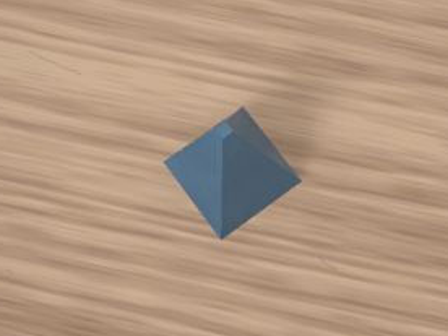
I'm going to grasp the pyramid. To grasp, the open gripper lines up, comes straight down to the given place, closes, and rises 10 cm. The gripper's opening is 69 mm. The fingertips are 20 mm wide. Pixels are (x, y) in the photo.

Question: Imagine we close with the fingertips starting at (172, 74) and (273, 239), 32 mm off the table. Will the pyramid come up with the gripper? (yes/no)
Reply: yes
